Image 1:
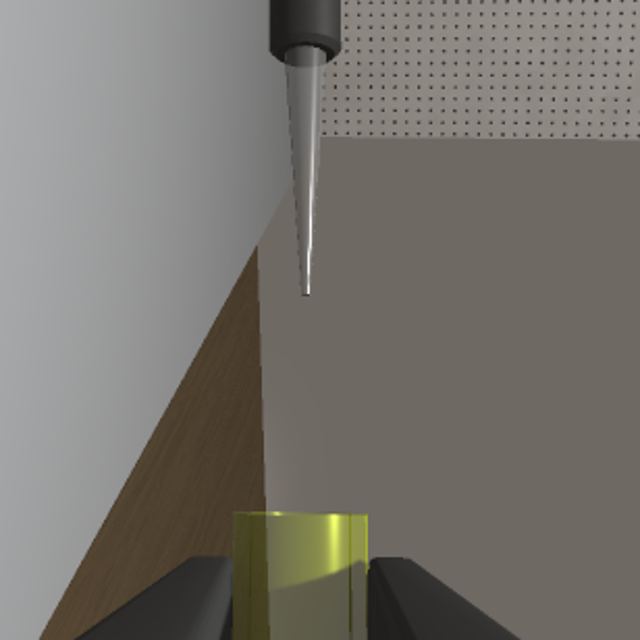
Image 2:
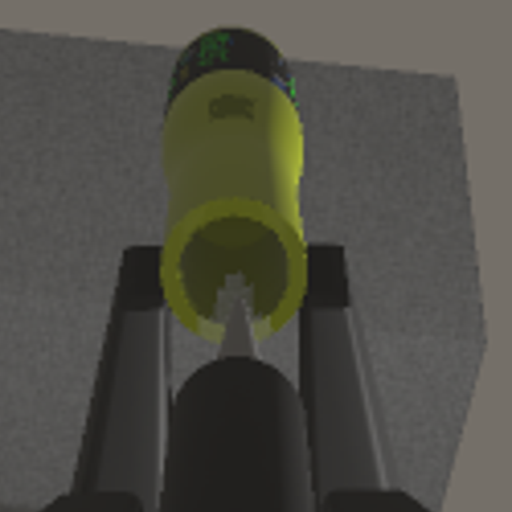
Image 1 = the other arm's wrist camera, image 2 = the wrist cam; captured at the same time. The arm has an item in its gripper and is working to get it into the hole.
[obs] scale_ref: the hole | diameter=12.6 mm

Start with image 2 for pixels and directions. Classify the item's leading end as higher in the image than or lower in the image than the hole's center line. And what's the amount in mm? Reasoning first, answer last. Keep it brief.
Tip at x=239, y=302, hole at x=234, y=271
Gap along the axis ≈ 28.5 mm
Pushed straight in, it lands at x=237, y=233
Its miss has a component of 37.7 px up in the image
Scale that way ≈ 8.88 px/mm
Offset = 37.7 / 8.88 = 4.2 mm
Answer: Higher, 4.2 mm
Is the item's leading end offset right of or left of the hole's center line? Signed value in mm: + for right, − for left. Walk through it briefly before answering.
Tip at x=239, y=302, hole at x=234, y=271
Gap along the axis ≈ 28.5 mm
Pushed straight in, it lands at x=237, y=233
Its miss has a component of 3.4 px right
Scale that way ≈ 8.86 px/mm
Offset = 3.4 / 8.86 = 0.4 mm
Answer: 0.4
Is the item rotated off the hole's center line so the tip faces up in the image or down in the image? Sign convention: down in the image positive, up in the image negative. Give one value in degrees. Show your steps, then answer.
Tip at x=239, y=302
50 mm back along its center line: x=236, y=480
If it were straight, that would be at x=244, y=491
The difference has a component of 10.6 px up in the image
At about 13.76 px/mm, that's 10.6 / 13.76 = 0.8 mm
Its rear end leans asin(0.8 / 50) = 1° that way, so its tip points down in the image
Answer: 1
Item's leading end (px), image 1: x=305, y=295
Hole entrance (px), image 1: x=300, y=513
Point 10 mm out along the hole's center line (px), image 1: x=301, y=431
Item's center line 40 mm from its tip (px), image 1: x=305, y=33
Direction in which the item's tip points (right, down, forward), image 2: [0.01, 0.02, 1.00]
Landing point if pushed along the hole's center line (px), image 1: x=304, y=512
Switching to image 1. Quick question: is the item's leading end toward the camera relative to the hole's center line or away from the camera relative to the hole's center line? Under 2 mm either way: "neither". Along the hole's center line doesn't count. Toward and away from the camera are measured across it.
Away
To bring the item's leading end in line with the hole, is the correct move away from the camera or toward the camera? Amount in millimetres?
Toward, 4.2 mm
